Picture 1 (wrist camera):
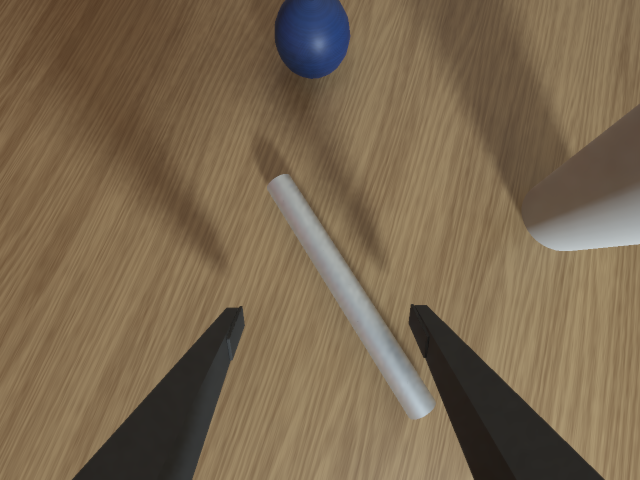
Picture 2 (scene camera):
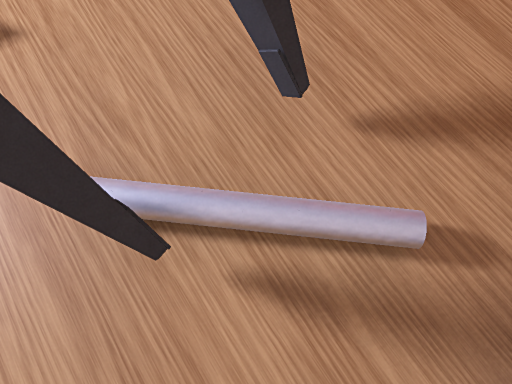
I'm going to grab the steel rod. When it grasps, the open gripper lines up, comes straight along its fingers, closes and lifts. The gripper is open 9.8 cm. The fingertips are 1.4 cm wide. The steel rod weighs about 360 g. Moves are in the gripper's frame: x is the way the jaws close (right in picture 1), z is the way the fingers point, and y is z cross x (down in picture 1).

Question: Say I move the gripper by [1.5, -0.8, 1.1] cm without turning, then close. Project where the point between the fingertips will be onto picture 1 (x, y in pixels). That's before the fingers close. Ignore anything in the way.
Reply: [350, 293]

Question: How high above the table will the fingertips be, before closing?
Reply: 1.7 cm

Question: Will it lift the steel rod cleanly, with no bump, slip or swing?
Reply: No
